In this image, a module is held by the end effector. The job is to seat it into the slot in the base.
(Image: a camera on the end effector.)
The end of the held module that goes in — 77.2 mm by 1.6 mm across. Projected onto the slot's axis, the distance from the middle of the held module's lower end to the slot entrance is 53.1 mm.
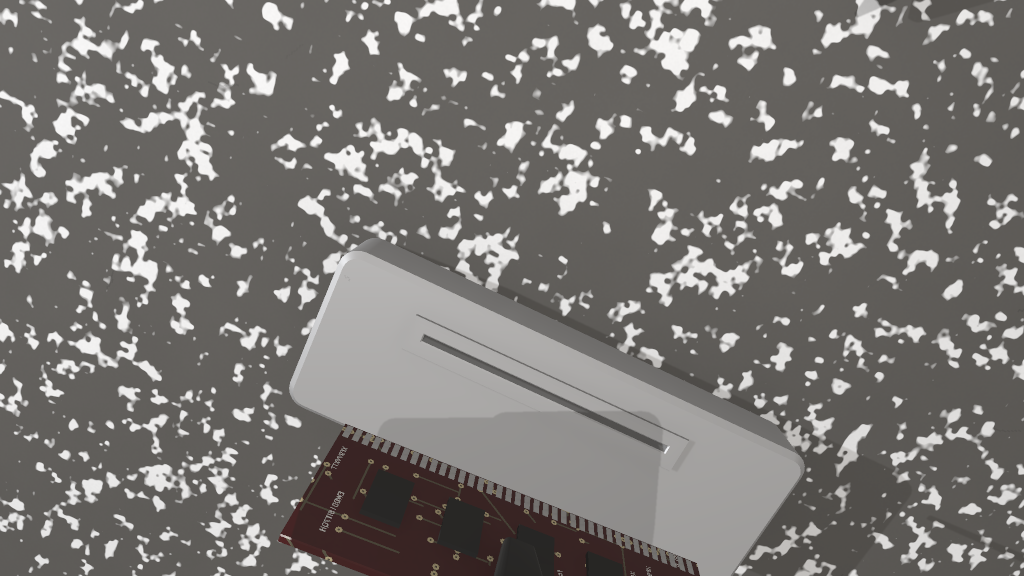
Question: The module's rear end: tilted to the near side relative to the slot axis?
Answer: No
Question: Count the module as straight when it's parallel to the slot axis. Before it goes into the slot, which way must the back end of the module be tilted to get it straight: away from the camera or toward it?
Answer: The back end must be tilted 5° toward the camera.
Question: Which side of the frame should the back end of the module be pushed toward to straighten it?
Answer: Right
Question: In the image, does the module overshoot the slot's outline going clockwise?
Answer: No.
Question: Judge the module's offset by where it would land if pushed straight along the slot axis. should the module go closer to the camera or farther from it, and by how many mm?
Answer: farther from the camera, 2.4 mm
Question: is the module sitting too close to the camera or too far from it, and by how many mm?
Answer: too close to the camera, 2.4 mm
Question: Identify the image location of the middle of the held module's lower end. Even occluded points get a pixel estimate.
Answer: (523, 497)
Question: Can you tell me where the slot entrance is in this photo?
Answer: (546, 395)
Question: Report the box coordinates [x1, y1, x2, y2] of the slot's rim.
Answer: [425, 337, 664, 451]
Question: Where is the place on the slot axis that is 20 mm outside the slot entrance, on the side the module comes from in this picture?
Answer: (547, 429)
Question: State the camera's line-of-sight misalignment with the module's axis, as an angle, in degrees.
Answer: 39
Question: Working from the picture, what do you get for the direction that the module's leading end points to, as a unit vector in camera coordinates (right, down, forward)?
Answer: [0.08, -0.35, 0.93]
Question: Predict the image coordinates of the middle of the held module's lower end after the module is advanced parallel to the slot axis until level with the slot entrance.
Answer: (528, 386)
